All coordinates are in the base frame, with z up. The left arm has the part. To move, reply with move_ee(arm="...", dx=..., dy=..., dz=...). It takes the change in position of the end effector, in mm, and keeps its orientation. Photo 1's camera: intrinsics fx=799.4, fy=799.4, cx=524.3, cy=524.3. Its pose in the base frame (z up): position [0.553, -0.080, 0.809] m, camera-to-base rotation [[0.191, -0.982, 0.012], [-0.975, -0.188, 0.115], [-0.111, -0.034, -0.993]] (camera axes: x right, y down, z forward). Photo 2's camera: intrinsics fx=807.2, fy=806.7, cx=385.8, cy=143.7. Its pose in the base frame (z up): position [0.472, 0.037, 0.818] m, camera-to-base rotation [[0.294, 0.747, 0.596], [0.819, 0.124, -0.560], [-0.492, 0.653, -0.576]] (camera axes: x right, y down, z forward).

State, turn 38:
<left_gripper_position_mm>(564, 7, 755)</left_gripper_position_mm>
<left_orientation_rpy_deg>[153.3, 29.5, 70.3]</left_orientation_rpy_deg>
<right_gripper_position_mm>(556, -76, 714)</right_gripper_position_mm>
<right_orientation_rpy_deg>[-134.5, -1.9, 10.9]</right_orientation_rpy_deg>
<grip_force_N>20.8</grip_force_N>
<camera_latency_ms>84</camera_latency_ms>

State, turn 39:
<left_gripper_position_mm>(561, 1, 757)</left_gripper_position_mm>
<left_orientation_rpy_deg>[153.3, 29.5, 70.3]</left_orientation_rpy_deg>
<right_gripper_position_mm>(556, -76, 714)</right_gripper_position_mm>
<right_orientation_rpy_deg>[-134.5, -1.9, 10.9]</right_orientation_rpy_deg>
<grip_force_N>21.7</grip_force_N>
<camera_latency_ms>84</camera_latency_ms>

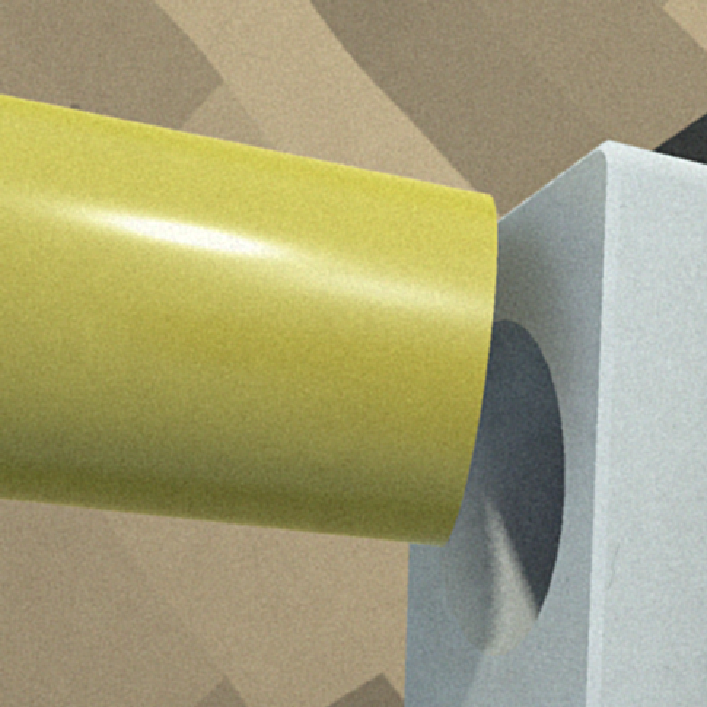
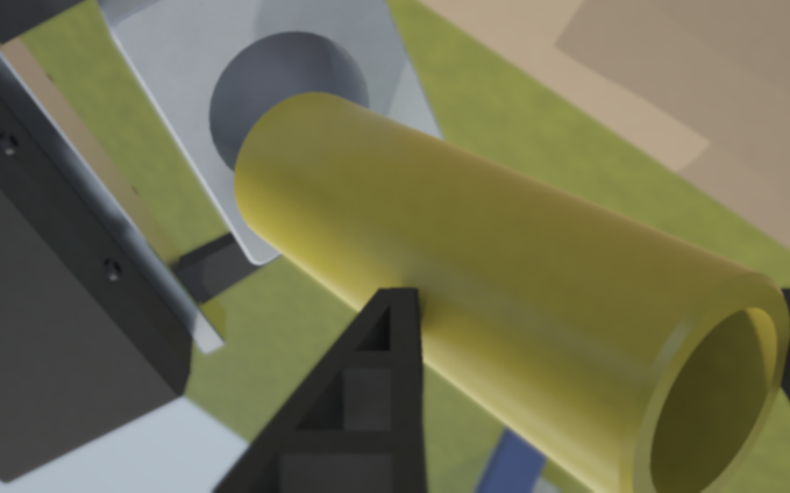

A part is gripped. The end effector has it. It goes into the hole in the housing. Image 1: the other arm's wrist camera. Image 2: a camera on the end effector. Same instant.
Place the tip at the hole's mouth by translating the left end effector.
move_ee(arm="left", dx=-9, dy=-4, dz=-6)
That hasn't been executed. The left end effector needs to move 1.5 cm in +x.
move_ee(arm="left", dx=15, dy=0, dz=0)
